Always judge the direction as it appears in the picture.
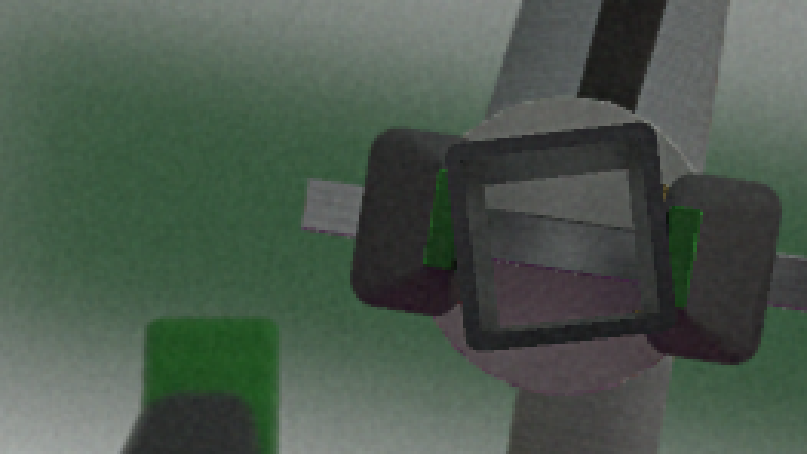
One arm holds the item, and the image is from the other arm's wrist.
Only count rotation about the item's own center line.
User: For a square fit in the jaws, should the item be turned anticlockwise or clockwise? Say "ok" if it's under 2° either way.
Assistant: clockwise
